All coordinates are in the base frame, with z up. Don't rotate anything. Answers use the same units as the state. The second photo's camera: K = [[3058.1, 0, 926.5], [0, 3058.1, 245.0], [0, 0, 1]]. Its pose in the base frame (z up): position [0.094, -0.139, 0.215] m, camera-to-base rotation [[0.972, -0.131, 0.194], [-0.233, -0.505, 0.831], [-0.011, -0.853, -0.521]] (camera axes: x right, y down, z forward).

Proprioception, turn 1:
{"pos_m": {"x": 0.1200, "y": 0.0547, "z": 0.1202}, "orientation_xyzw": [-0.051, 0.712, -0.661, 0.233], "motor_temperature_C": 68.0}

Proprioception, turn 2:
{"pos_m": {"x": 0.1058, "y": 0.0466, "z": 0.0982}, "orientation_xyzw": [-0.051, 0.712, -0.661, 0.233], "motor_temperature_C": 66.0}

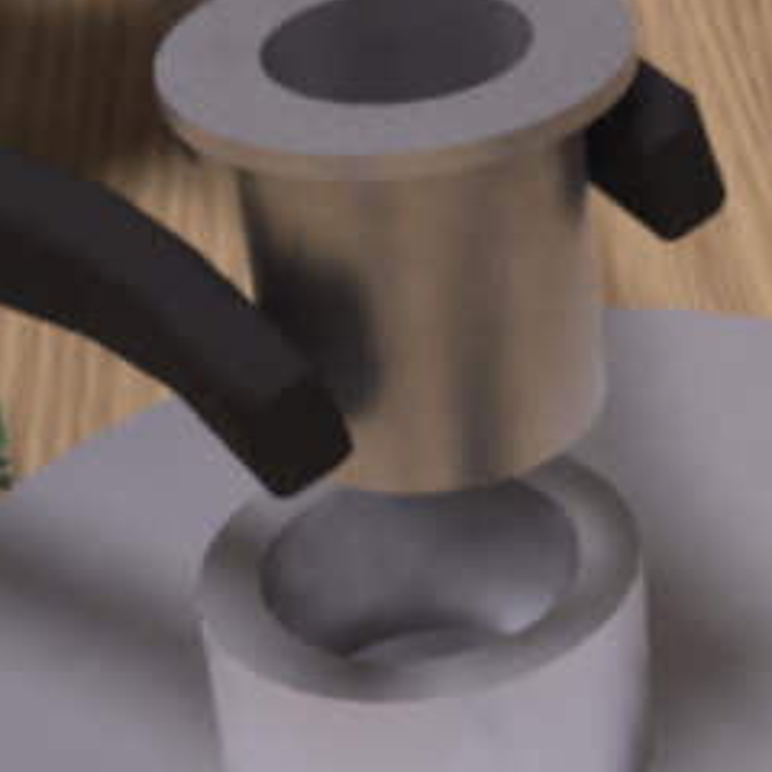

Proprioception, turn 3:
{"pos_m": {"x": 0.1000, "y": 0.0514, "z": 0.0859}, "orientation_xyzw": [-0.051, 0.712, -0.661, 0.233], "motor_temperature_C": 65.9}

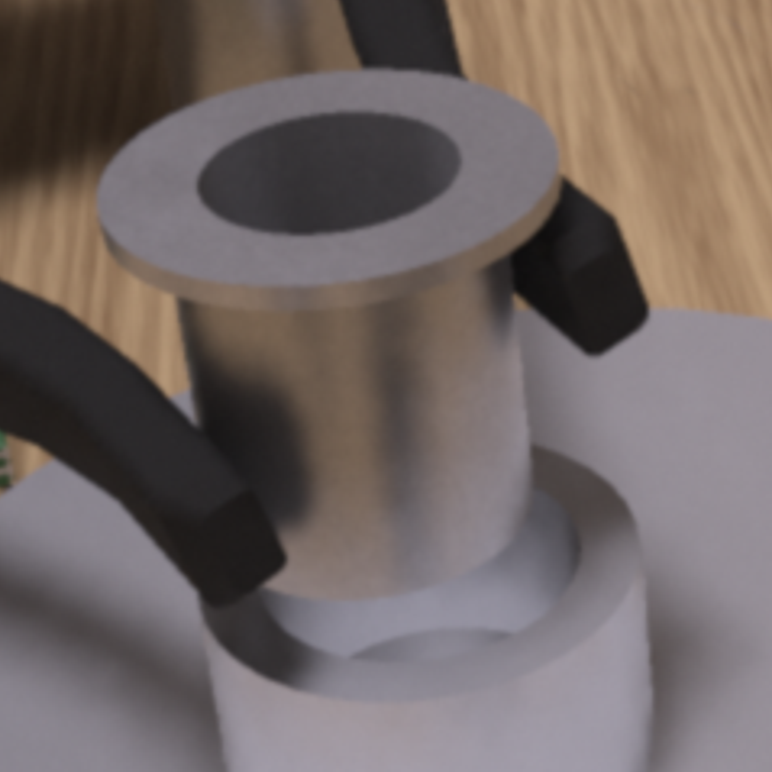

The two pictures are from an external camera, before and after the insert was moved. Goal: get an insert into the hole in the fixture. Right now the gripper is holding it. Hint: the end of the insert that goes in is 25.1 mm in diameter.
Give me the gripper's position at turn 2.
{"x": 0.1058, "y": 0.0466, "z": 0.0982}

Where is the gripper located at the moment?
{"x": 0.1000, "y": 0.0514, "z": 0.0859}

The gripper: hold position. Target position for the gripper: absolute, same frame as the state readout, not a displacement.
{"x": 0.1000, "y": 0.0514, "z": 0.0859}
